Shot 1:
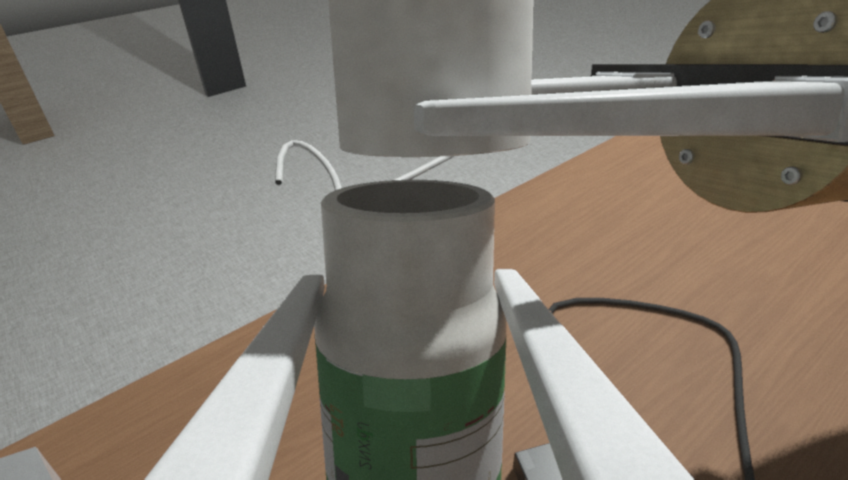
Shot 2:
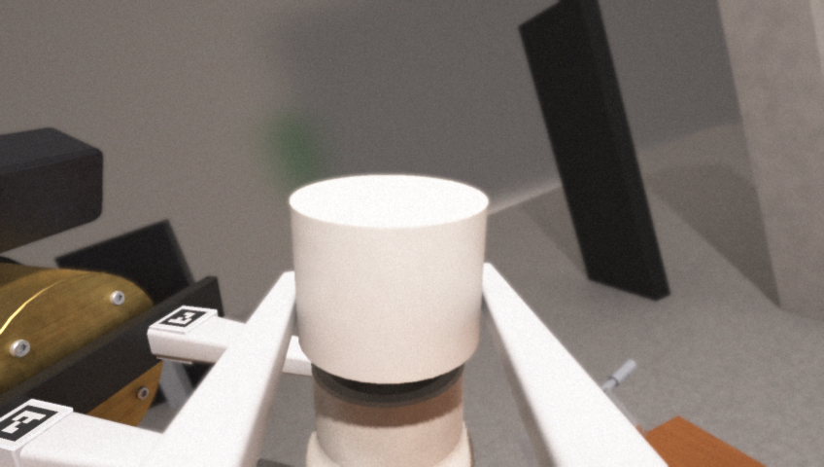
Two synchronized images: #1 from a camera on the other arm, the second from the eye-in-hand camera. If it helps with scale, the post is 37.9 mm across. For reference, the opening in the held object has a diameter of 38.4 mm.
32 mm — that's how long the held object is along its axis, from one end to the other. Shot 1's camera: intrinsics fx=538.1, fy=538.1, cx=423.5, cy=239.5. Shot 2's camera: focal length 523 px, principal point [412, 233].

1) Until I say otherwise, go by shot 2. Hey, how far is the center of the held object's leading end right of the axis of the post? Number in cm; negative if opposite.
0.04
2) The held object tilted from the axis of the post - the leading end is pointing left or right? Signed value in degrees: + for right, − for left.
-1.2
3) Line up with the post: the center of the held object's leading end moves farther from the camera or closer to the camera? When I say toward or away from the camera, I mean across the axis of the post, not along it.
farther
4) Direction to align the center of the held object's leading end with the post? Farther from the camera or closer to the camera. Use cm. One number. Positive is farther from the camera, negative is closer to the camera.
0.66
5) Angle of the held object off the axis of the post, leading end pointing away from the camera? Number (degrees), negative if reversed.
-0.8
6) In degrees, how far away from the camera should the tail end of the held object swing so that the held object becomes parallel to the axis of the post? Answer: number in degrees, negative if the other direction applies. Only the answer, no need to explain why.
-0.8
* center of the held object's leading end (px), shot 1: [434, 144]
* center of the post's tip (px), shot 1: [408, 195]
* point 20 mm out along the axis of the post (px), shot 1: [406, 101]
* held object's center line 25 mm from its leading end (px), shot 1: [431, 21]
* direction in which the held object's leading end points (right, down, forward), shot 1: [0.03, 0.96, 0.29]
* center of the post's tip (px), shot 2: [388, 355]
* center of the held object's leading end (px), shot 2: [389, 331]
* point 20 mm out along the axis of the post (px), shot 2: [386, 282]
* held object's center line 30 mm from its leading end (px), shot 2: [389, 205]
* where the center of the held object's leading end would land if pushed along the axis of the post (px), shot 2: [390, 371]
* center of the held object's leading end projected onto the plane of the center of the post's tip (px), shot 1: [434, 192]
